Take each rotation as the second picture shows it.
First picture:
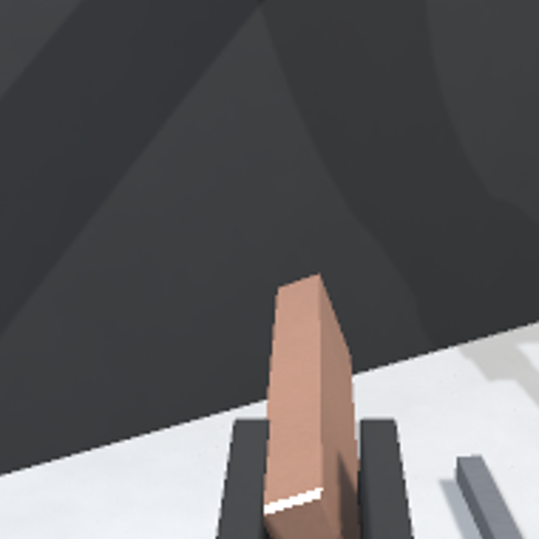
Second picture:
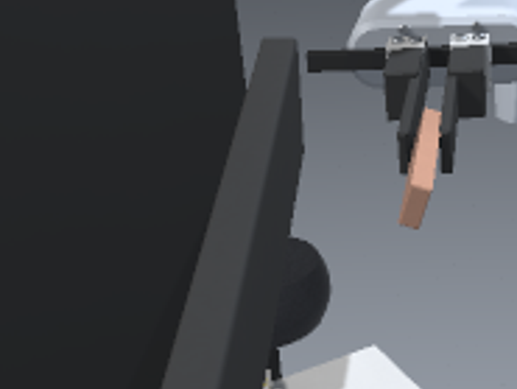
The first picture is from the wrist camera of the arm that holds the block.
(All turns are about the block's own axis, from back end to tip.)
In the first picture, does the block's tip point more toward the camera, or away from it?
Away
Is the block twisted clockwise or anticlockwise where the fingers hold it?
Clockwise
